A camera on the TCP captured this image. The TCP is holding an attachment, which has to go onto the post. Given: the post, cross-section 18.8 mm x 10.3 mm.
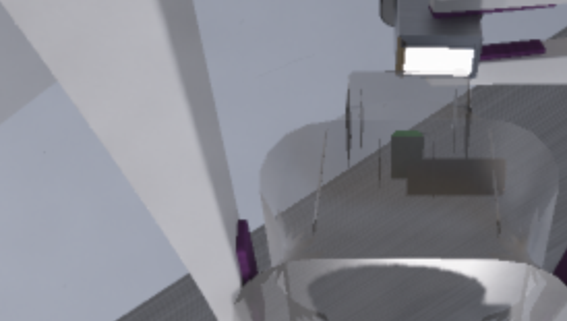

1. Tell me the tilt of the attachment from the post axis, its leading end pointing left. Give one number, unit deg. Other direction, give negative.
-1.6
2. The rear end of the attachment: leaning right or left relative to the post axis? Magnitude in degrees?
1.6 degrees left
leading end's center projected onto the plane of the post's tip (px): [406, 56]
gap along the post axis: 18 mm
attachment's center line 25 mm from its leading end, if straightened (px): [410, 182]
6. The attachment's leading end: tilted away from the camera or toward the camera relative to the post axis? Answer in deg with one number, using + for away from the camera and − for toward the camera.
1.4
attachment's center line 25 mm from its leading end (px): [406, 179]
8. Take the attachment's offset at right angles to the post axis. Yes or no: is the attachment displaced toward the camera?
Yes
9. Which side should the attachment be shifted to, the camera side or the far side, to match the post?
The far side, 2 mm.
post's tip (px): [438, 61]
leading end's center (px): [408, 104]
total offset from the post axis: 7 mm
